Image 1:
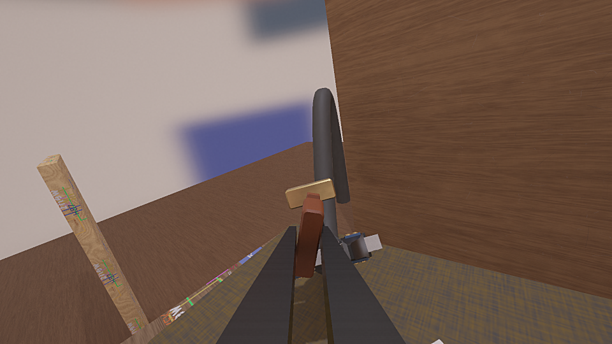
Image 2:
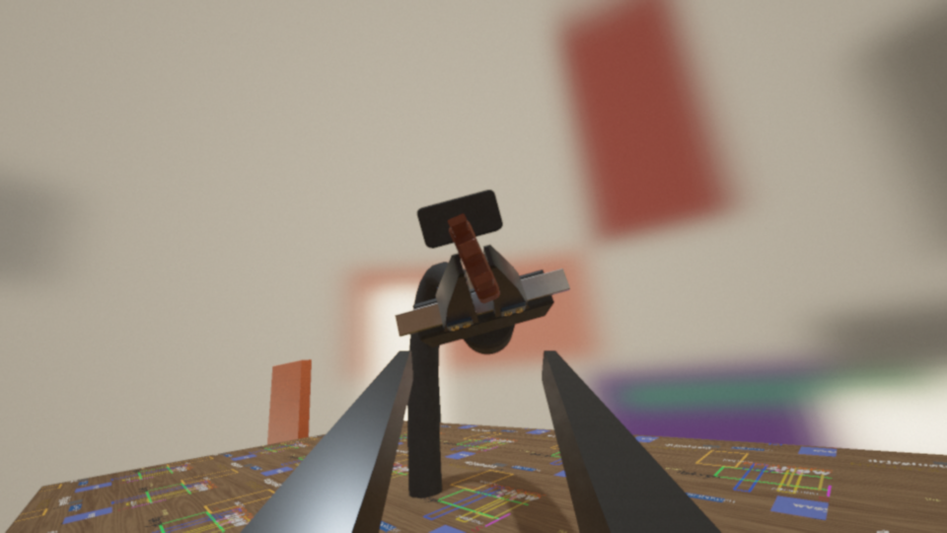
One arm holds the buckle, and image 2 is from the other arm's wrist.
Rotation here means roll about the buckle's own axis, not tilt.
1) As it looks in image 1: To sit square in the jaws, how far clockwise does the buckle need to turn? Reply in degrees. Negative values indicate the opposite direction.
-8
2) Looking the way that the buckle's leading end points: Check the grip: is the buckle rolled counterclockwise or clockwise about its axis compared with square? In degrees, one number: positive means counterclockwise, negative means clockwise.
-8
